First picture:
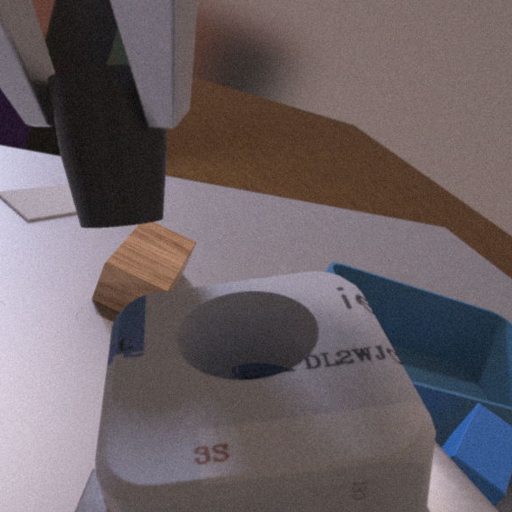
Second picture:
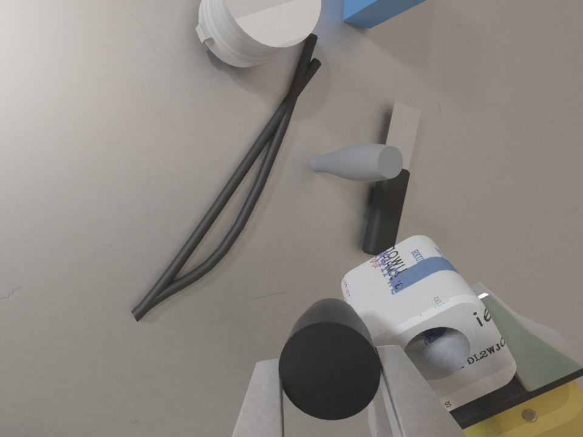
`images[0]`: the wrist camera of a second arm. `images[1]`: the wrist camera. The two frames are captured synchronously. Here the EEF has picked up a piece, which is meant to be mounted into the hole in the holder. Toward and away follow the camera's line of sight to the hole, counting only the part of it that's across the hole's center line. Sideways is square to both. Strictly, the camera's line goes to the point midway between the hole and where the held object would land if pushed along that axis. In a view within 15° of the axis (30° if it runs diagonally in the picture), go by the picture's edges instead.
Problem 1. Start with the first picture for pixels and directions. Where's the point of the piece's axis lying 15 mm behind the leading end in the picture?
[113, 145]
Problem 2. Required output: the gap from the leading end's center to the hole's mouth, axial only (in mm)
5.3
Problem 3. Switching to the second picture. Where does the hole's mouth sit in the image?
[436, 354]
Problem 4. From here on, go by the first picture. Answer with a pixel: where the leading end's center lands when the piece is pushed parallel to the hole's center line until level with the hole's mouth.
[127, 245]
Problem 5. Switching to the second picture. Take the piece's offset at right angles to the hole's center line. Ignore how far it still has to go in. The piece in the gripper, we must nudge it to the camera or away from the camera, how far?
Away from the camera, 27.8 mm.
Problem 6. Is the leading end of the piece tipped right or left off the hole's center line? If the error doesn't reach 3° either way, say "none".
none
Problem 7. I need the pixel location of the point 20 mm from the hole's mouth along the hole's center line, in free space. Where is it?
[464, 407]
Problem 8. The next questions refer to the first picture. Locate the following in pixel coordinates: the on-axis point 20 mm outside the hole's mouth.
[234, 212]
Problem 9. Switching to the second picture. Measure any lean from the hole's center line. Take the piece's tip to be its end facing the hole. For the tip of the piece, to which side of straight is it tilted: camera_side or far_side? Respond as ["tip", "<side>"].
["tip", "far_side"]
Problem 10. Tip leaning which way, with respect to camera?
Away from the camera.
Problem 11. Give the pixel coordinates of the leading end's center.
[331, 326]
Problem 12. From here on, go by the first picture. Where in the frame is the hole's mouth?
[246, 330]
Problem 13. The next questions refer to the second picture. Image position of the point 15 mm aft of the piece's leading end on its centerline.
[330, 347]
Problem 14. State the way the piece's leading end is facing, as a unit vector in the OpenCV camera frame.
[0.12, -0.08, 0.99]
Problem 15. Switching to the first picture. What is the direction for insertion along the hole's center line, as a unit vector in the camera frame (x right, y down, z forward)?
[0.12, 0.86, 0.49]
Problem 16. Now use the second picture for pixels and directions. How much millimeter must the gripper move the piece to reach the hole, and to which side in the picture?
26.2 mm to the right
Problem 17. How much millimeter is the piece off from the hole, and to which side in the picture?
26.2 mm to the left
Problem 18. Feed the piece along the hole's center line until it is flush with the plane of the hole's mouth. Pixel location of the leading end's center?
[328, 314]
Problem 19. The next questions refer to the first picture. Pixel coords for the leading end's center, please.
[122, 222]
